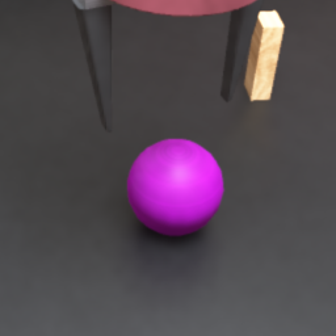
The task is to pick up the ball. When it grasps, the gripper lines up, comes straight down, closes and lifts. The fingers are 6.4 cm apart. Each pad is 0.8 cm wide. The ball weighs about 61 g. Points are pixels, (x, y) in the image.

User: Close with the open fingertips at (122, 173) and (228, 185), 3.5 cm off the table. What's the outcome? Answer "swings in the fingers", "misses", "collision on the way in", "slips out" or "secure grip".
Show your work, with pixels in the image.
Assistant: Way in: clear.
The fingers overlap it by 2.3 cm from their tips.
Width at the pads: 5.6 cm
Once gripped, the pads press on it about 10° from head-on.
Weight: about 61 g
Center of mass: (175, 187), 0.1 cm horizontally from the middle of where it's gripped
The pads can hold that.
Answer: secure grip
